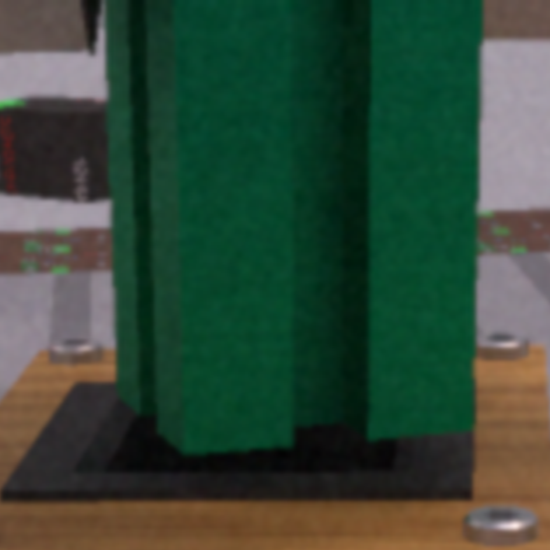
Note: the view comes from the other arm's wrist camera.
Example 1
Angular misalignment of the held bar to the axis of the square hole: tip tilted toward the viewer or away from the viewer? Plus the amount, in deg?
Toward, 1°
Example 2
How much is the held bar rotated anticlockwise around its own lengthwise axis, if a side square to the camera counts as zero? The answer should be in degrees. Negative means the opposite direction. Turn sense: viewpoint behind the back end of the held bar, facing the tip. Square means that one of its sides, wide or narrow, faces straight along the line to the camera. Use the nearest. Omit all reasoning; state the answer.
16
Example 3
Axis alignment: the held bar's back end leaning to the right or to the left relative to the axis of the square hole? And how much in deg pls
Right, 1°
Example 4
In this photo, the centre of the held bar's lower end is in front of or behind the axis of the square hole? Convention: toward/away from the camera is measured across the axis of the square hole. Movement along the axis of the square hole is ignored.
In front
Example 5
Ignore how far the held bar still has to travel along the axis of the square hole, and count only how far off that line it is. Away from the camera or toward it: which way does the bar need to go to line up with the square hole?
away
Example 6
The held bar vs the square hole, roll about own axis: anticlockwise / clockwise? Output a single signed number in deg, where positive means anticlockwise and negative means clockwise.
21
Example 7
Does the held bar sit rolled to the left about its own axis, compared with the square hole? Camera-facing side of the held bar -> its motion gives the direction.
No
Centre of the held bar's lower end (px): (288, 412)
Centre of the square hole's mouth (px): (255, 430)
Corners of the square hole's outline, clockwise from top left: (134, 398), (402, 395), (391, 466), (94, 467)
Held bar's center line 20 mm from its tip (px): (286, 216)
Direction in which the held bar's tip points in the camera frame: [0.02, 0.93, 0.38]
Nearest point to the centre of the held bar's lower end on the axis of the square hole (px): (254, 399)
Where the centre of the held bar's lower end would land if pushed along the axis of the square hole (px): (288, 443)
